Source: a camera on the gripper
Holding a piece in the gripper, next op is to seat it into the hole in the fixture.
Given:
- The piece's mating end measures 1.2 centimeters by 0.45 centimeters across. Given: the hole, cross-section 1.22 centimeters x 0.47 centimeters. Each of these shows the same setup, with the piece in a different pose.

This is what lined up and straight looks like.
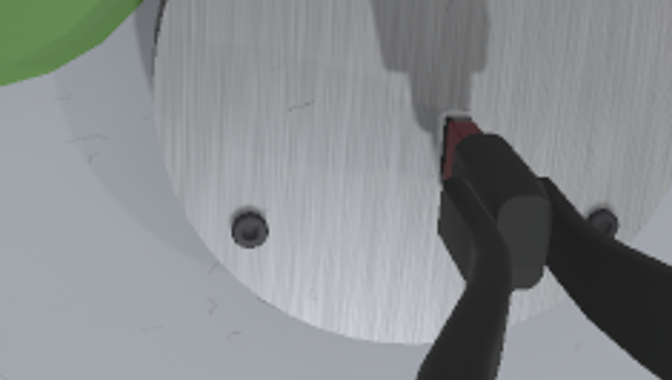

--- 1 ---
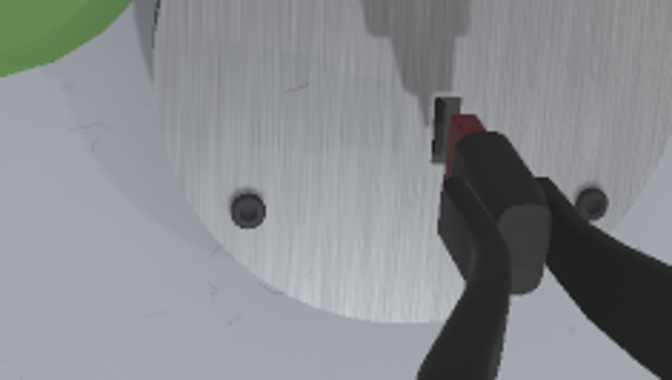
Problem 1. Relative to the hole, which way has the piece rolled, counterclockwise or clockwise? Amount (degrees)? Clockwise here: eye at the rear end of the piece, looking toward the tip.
Clockwise, 0.6°

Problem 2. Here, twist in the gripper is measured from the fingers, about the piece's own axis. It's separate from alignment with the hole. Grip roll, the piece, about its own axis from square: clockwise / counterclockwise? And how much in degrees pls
0.0°

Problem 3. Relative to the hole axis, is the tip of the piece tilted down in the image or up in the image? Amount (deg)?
Up, 5.9°

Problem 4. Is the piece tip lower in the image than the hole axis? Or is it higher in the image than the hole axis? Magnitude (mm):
0.0 mm

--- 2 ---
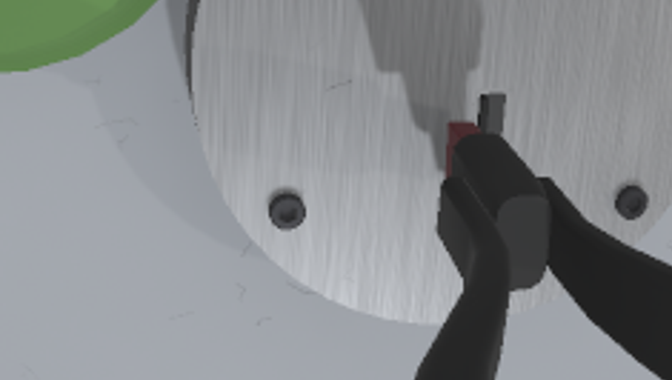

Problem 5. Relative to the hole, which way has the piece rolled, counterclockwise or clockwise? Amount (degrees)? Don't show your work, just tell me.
Counterclockwise, 1.9°

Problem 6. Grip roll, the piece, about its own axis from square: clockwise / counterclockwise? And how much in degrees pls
Counterclockwise, 1.9°

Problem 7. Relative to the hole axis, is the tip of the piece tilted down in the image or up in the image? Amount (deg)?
Up, 0.4°

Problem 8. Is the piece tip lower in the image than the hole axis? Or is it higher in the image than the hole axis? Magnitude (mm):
Lower, 3.8 mm

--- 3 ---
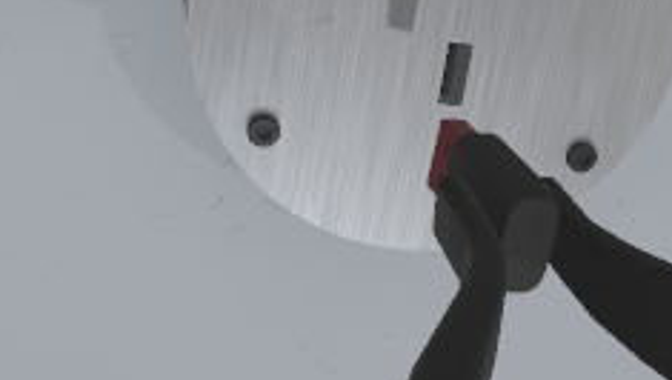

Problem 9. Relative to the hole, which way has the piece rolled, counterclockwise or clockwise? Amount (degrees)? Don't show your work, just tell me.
Clockwise, 2.6°

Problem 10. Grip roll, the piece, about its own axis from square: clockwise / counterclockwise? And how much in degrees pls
Clockwise, 7.3°

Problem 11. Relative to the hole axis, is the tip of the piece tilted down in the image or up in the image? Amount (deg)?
Down, 2.2°

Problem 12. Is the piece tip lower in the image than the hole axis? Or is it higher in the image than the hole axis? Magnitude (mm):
Lower, 4.9 mm
